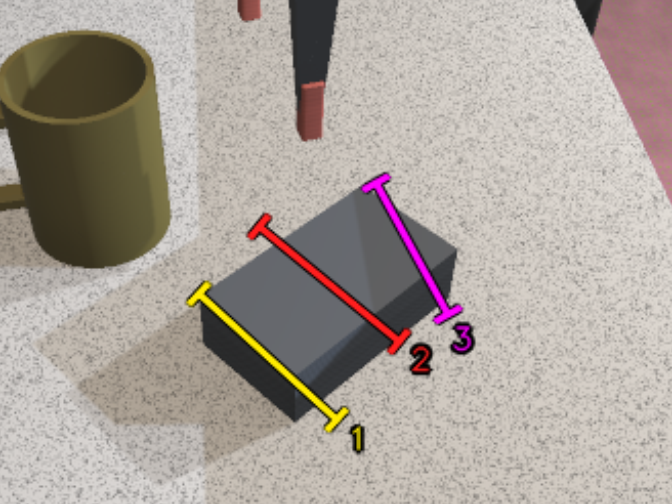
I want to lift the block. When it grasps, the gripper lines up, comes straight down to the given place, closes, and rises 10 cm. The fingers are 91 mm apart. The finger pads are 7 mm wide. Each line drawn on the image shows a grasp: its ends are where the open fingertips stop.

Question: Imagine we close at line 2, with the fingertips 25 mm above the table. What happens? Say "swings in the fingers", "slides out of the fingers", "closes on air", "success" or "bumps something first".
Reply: success
